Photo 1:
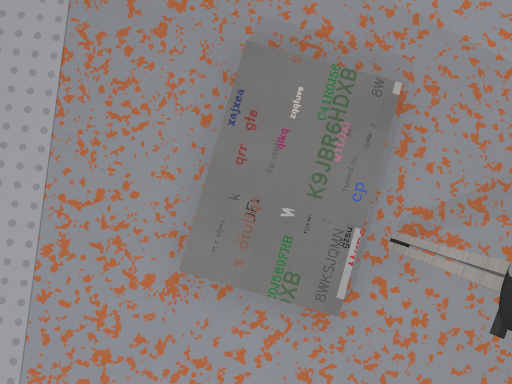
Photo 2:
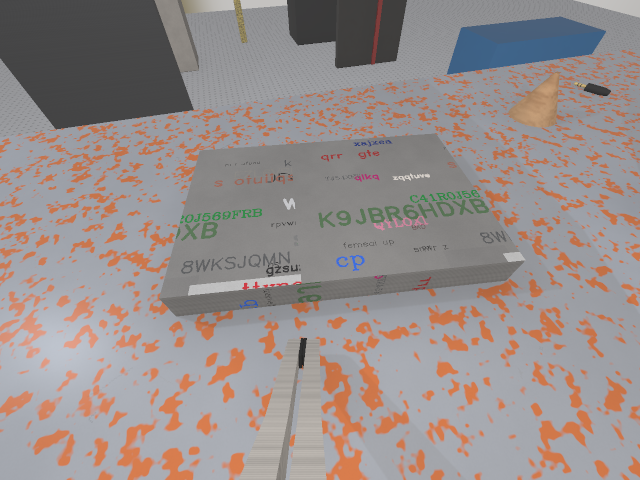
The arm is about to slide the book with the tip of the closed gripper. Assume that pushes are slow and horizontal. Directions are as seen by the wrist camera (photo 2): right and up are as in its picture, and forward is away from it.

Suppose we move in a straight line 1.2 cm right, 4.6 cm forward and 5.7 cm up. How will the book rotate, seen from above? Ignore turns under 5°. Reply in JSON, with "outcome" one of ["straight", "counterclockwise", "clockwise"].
{"outcome": "straight"}
